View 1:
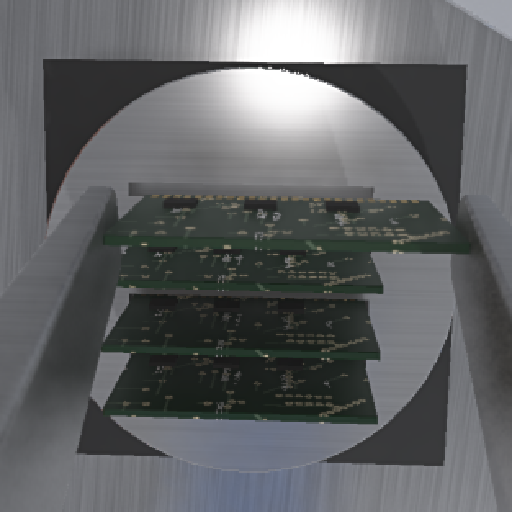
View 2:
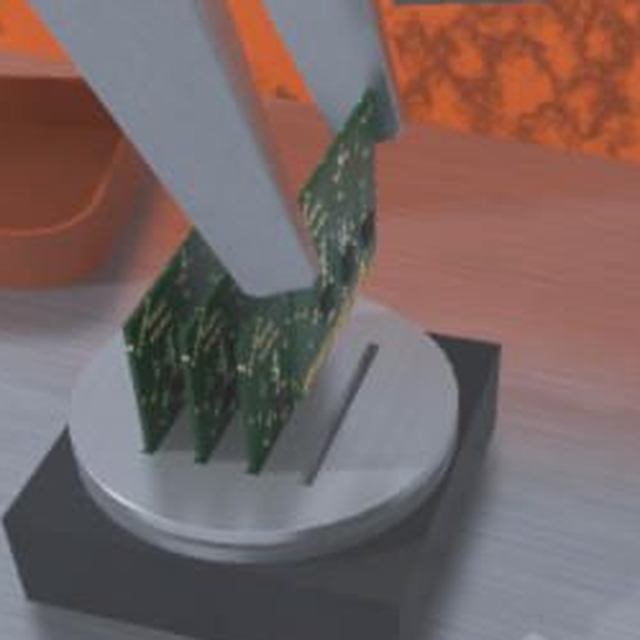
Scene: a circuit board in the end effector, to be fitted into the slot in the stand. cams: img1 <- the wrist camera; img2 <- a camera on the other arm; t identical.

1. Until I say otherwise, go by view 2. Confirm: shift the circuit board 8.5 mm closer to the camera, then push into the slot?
No. That move goes the wrong way. Move the circuit board 8.5 mm farther from the camera. Then guide it straight in.
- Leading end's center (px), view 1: [286, 201]
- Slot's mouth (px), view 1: [250, 191]
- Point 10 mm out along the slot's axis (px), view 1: [248, 198]
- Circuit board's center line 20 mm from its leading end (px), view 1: [285, 219]
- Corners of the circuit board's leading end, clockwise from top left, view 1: [150, 194], [424, 199], [423, 208], [150, 202]
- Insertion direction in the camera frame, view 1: [0.05, -0.18, 0.98]
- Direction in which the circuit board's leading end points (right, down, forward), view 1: [0.05, -0.18, 0.98]
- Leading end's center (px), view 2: [337, 327]
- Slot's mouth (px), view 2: [341, 410]
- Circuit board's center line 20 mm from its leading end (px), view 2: [334, 246]
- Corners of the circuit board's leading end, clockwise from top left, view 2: [369, 261], [375, 262], [302, 400], [295, 399]
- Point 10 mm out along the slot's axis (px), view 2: [340, 377]
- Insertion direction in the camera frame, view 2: [0.02, 0.66, 0.75]
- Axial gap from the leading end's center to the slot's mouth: 30.1 mm
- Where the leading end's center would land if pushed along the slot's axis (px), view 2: [342, 434]
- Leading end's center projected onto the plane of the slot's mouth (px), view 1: [286, 180]
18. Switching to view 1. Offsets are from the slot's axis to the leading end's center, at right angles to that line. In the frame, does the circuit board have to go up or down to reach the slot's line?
It has to go down in the frame.
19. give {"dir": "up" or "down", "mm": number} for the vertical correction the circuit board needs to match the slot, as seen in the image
{"dir": "down", "mm": 2.6}
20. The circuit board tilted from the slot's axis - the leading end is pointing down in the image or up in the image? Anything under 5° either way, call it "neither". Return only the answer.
neither
